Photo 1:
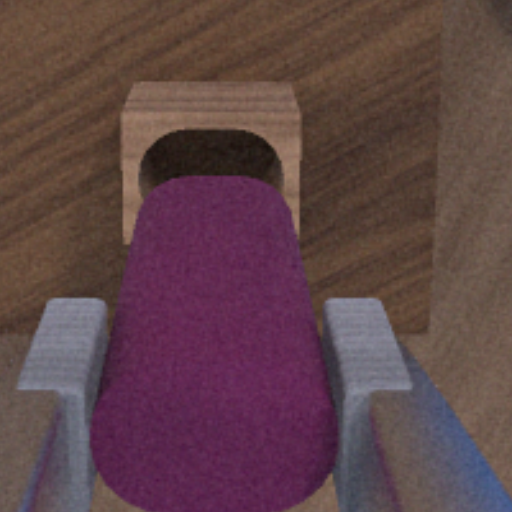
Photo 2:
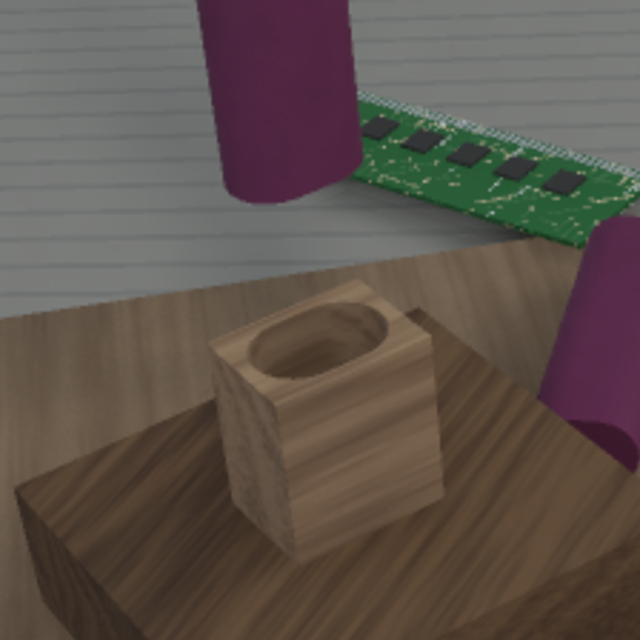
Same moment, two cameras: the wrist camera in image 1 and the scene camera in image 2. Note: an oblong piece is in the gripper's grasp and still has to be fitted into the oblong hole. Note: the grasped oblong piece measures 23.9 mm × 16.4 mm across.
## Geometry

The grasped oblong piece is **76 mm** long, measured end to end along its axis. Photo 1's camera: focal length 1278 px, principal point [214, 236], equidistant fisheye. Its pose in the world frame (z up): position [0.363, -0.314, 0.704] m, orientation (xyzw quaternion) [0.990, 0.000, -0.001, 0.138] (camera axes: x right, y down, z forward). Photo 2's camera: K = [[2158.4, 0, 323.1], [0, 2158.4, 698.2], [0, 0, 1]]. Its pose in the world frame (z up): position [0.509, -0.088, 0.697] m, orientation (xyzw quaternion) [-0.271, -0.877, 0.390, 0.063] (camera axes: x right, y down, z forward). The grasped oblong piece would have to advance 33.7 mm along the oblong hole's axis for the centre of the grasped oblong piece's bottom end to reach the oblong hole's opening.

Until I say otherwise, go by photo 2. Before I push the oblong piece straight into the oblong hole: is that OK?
Yes. It's lined up and straight, so slide it straight in.
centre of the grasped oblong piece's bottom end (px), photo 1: [214, 228]
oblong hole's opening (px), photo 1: [211, 179]
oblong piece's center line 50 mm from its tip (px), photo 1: [214, 345]
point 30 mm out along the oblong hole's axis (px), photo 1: [210, 224]
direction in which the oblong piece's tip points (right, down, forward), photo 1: [0.00, -0.27, 0.96]
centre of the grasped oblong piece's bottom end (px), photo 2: [293, 169]
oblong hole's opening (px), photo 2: [317, 339]
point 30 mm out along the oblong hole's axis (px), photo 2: [298, 187]
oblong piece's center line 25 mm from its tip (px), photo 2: [275, 25]
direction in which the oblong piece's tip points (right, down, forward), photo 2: [0.10, 0.72, 0.69]
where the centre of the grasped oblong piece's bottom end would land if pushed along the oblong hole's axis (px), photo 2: [315, 341]
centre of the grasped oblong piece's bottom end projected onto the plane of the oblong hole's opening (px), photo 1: [214, 177]
